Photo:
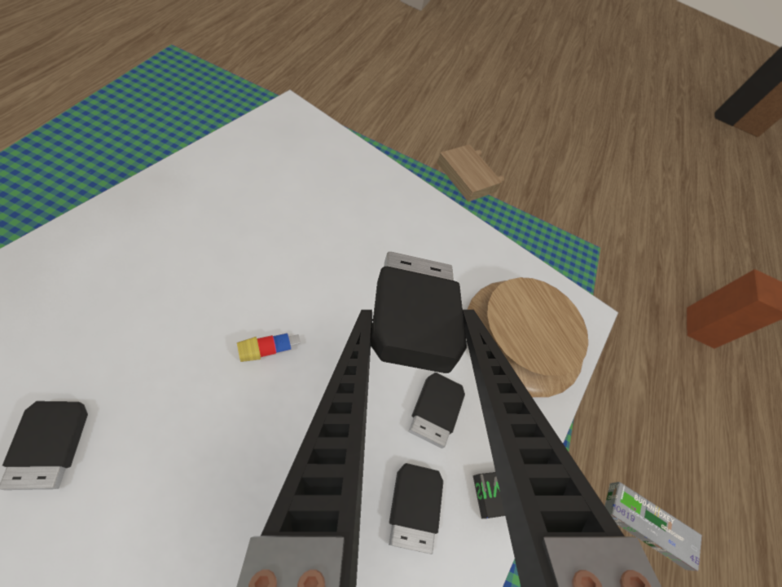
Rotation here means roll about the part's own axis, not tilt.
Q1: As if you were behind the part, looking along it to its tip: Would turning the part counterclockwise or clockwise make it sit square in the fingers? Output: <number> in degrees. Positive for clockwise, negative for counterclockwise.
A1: -14

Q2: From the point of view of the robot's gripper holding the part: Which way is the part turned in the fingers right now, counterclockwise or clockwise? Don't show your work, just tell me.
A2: Clockwise
